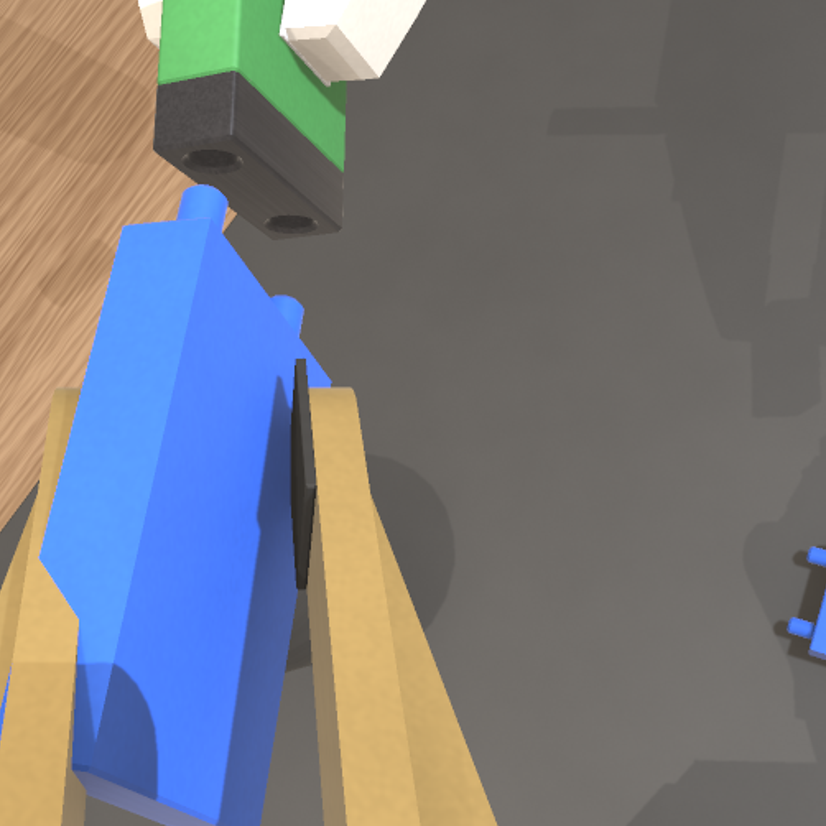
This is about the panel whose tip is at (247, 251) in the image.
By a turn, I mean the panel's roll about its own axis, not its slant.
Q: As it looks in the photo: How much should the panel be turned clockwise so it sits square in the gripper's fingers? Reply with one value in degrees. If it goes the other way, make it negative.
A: 25
